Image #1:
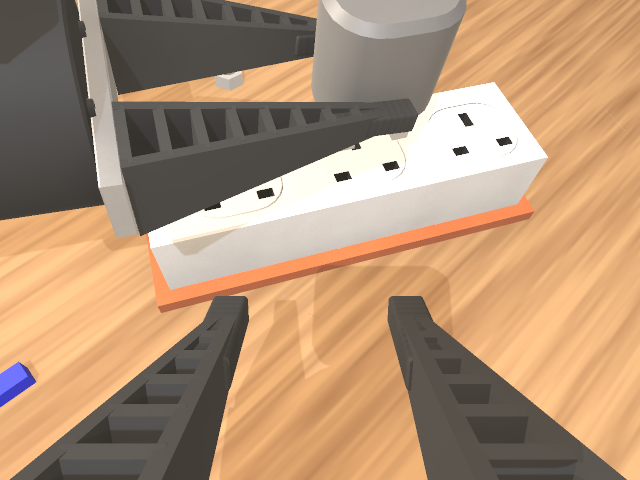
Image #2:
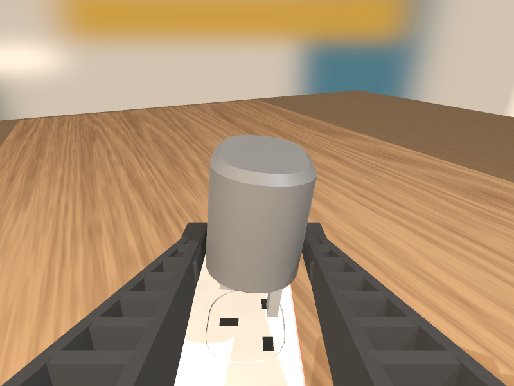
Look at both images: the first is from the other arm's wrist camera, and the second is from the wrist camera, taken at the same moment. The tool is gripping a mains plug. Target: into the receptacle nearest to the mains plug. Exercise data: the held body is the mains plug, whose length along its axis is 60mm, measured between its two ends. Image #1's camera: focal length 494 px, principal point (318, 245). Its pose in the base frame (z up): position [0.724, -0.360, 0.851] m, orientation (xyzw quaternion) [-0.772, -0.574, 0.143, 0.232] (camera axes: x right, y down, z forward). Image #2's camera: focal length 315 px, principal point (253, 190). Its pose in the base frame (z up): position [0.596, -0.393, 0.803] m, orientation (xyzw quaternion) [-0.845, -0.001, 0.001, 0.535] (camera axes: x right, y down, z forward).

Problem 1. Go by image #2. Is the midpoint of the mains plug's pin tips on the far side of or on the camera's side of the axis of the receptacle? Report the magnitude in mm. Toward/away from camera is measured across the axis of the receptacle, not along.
camera's side, 1.4 mm
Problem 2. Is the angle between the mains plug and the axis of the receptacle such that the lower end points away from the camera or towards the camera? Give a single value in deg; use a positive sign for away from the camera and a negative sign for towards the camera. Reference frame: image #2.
0
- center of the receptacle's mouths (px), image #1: (359, 155)
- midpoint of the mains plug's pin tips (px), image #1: (363, 122)
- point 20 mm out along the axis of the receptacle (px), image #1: (365, 121)
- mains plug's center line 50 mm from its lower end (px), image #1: (388, 15)
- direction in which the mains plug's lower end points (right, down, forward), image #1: [-0.08, 0.44, 0.90]
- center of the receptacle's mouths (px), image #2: (245, 322)
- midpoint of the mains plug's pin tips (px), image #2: (247, 288)
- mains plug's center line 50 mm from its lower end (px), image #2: (260, 178)
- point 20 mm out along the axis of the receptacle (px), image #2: (245, 287)
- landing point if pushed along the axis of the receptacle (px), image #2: (247, 324)
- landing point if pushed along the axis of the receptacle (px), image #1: (357, 157)
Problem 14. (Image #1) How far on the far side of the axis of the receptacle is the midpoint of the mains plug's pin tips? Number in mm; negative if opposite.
-1.5
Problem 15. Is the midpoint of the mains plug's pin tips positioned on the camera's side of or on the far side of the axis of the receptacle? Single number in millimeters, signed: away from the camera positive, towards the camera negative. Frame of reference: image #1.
-1.5
